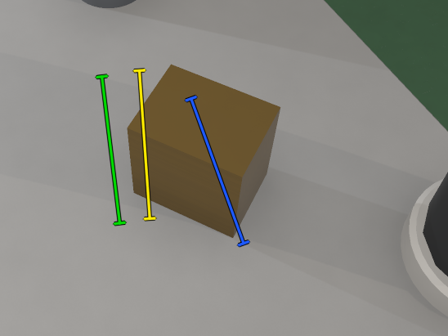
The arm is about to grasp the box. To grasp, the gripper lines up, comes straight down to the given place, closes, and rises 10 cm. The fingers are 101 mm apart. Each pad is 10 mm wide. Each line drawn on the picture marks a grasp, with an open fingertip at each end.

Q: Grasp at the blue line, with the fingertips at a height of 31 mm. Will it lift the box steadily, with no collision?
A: Yes
